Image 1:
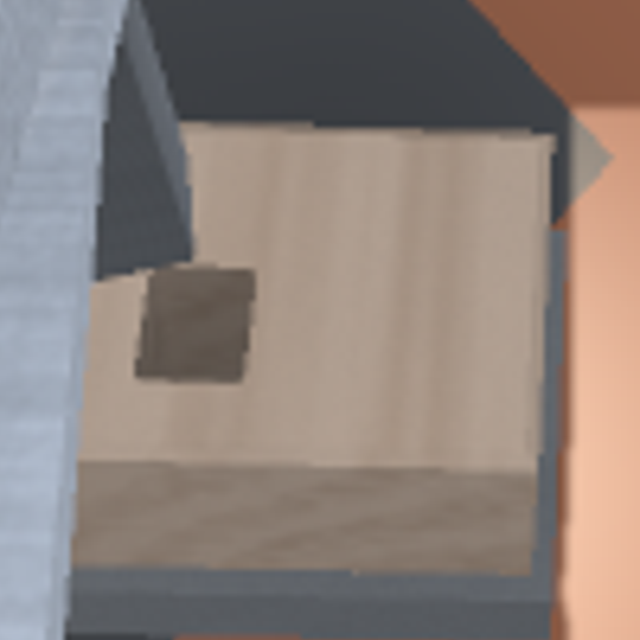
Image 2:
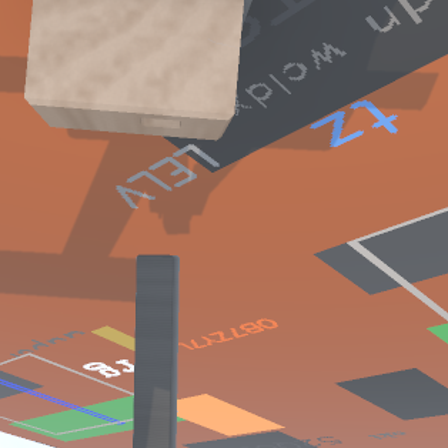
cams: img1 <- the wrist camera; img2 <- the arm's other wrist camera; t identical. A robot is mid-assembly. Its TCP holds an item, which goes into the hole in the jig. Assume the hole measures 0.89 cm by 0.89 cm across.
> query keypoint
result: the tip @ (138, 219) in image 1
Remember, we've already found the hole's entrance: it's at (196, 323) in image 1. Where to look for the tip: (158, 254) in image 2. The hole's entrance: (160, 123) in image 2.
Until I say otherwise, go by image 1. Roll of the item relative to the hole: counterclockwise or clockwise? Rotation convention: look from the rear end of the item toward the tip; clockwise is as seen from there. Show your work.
Across its tip, its midline runs from (90, 229) to (186, 208)
Matched to the hole, that would run from (90, 219) to (186, 219)
So it's rolled about 12° counterclockwise
Answer: counterclockwise
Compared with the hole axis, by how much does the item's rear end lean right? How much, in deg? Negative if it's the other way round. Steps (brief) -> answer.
Tip at (138, 219)
10 mm back along its center line: (118, 162)
If it were straight, that would be at (128, 159)
The difference has a component of 10.5 px left
At about 14.82 px/mm, that's 10.5 / 14.82 = 0.7 mm
Its rear end leans asin(0.7 / 10) = 4° that way, so its tip points right
Answer: -4
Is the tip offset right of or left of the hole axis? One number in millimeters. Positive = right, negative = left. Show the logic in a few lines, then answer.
Tip at (138, 219), hole at (196, 323)
Gap along the axis ≈ 28.8 mm
Pushed straight in, it lands at (164, 371)
Its miss has a component of 39.3 px left
Scale that way ≈ 12.94 px/mm
Offset = 39.3 / 12.94 = 3.0 mm
Answer: -3.0
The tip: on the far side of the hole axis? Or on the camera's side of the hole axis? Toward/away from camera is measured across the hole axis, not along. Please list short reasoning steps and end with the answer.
Image 1: tip at (138, 219), hole at (196, 323)
Image 2: tip at (158, 254), hole at (160, 123)
Let g be the gap along the axis, d the offset away from image 1's camera, and s the offset to the right in image 1
s ≈ -3.0 mm
In image 1 it looks 7.7 mm out along the axis: 0.36 g + 0.93 d + 0.02 s = 7.7
In image 2 it looks 27.6 mm out along the axis: 0.98 g + 0.18 d + 0.06 s = 27.6
Solving: g = 28.9 mm, d = -2.8 mm
Answer: camera's side
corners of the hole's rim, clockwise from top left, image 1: (150, 265), (258, 268), (244, 384), (132, 381)
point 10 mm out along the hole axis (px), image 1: (189, 273)
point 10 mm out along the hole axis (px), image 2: (156, 168)
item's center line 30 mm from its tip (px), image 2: (155, 396)
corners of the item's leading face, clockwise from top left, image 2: (138, 254), (171, 255), (177, 255), (146, 254)
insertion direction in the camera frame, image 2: [0.09, -1.00, 0.02]
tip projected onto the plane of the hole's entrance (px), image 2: (170, 120)
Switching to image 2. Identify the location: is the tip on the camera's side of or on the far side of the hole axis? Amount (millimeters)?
camera's side, 3.7 mm
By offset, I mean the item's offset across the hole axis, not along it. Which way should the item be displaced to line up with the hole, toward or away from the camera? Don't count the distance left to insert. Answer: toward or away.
away
